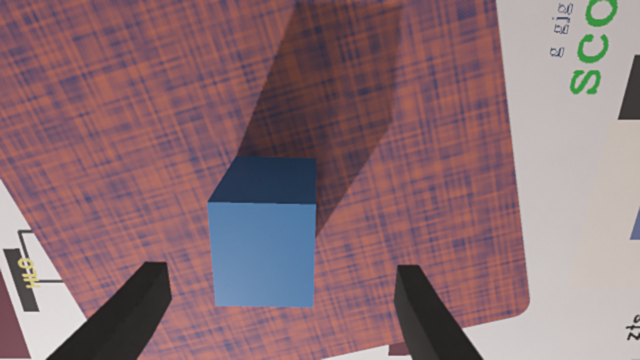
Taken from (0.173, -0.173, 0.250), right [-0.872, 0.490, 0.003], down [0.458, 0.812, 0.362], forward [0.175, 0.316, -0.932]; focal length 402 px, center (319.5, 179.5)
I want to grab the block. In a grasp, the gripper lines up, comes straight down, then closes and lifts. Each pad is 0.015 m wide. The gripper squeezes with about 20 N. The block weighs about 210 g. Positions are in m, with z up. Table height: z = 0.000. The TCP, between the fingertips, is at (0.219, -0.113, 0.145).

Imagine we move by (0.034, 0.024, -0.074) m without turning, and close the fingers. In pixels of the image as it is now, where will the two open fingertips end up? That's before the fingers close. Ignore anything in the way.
(194, 257) and (330, 258)

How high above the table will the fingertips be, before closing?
0.071 m

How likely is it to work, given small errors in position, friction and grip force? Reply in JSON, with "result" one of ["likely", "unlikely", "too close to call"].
{"result": "too close to call"}

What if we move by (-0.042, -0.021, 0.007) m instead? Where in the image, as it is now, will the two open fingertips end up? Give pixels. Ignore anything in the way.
(241, 172) and (511, 176)

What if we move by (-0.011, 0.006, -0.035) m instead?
(233, 227) and (411, 229)

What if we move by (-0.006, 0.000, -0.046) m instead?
(220, 208) and (389, 211)

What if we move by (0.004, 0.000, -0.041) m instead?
(196, 226) and (368, 228)

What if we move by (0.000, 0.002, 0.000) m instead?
(173, 286) and (398, 289)

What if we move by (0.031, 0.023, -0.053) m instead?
(185, 276) and (336, 278)

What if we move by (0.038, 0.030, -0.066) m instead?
(190, 278) and (329, 280)
